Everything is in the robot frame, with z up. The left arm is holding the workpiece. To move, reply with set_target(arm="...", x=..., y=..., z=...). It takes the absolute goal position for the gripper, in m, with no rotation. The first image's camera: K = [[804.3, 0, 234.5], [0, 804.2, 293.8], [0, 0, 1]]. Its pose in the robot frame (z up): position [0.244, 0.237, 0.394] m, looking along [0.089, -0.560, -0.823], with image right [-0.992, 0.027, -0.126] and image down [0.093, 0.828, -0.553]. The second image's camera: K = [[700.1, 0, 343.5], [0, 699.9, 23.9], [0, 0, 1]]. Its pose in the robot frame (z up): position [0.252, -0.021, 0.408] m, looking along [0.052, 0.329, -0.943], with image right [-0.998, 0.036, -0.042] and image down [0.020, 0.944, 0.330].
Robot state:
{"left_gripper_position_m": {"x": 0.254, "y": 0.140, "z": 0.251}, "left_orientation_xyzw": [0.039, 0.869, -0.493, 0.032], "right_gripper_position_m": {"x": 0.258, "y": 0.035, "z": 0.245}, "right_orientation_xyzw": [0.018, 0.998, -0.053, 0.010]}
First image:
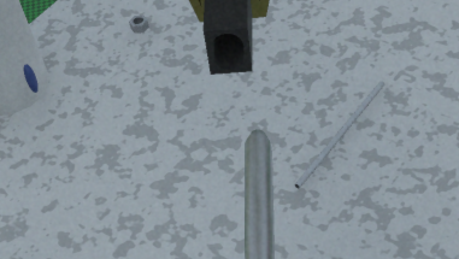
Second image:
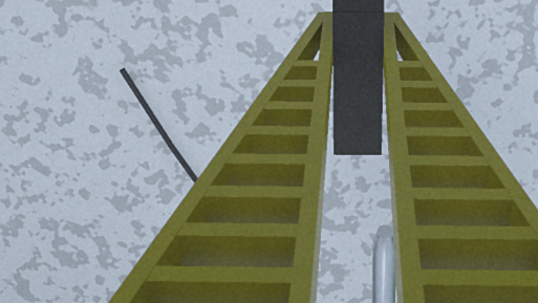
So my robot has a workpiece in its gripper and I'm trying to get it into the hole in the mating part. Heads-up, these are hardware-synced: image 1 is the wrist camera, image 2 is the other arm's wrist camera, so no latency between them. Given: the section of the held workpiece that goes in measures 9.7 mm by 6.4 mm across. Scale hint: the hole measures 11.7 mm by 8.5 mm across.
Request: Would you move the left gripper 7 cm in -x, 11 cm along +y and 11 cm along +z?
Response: set_target(arm="left", x=0.184, y=0.250, z=0.361)
